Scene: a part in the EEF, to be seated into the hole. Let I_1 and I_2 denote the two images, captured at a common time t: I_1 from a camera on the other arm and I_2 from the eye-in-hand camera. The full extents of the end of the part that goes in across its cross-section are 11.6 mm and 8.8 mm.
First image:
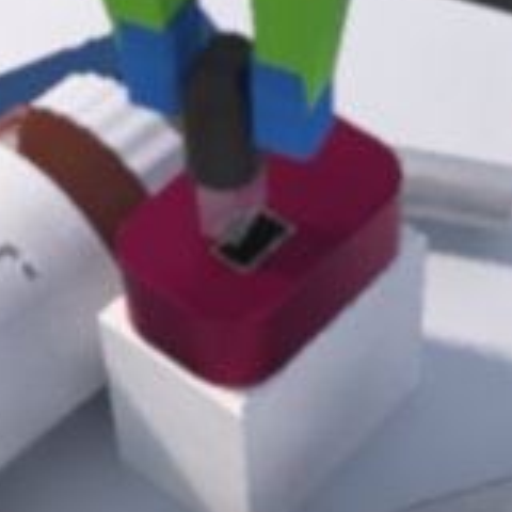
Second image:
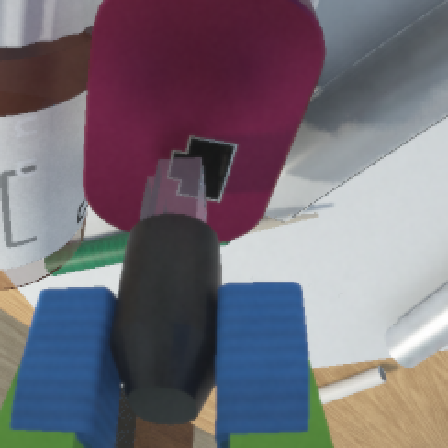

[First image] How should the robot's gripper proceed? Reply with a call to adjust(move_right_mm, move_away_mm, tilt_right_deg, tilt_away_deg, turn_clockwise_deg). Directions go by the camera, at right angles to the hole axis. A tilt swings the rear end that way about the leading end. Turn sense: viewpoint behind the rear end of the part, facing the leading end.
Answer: adjust(2.8, -1.7, 0, 0, 16)
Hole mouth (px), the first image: [252, 239]
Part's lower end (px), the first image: [234, 216]
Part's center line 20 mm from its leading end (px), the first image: [229, 134]
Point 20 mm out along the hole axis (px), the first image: [248, 159]
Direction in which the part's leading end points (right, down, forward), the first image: [0.04, 0.62, 0.78]
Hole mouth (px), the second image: [205, 170]
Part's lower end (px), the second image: [183, 186]
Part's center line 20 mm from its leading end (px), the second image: [173, 283]
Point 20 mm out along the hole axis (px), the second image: [199, 260]
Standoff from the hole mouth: 4.2 mm
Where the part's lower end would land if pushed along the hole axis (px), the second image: [185, 170]
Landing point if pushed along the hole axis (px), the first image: [235, 232]
